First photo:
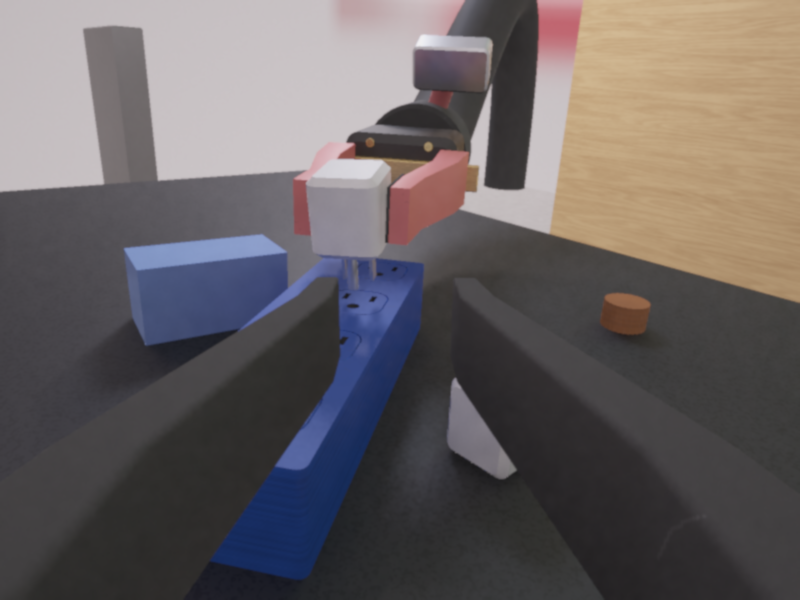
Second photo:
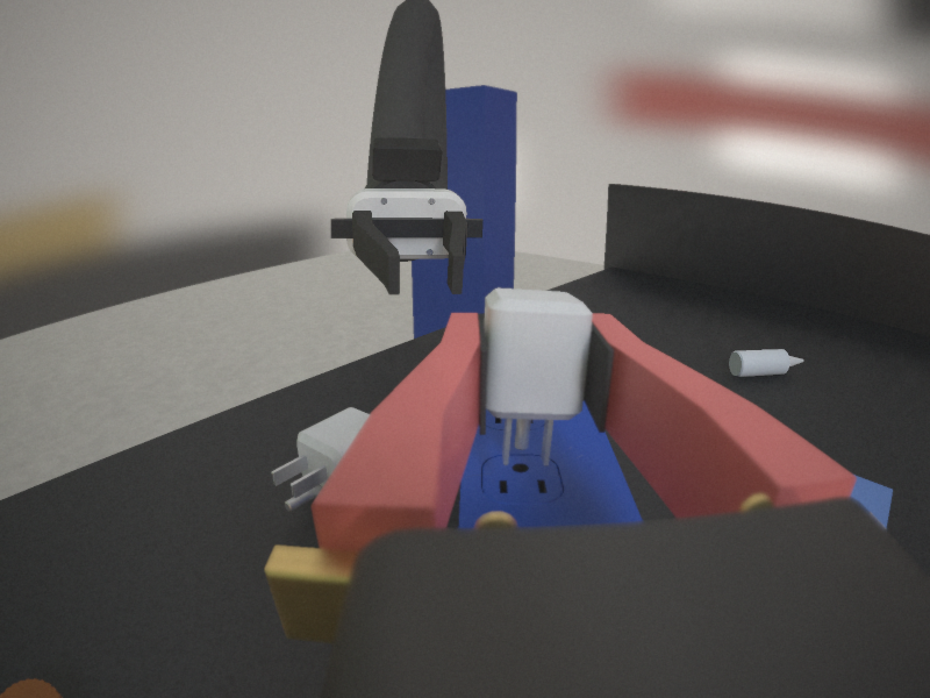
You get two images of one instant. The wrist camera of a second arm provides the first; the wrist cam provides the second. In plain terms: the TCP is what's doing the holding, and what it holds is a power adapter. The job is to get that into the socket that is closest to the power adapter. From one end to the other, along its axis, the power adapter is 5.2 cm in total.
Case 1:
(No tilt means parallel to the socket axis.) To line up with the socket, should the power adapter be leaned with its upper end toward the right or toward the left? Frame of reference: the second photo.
Its upper end should be leaned toward the left.

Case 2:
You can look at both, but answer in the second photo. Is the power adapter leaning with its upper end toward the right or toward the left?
Its upper end is leaning toward the right.

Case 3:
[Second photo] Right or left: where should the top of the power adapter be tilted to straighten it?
left

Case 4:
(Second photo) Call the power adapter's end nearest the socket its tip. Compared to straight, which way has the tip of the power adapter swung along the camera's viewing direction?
Toward the camera

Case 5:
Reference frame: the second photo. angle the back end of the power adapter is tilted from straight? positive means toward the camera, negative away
-8°

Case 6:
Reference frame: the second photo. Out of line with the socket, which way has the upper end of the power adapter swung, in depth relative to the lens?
Away from the lens
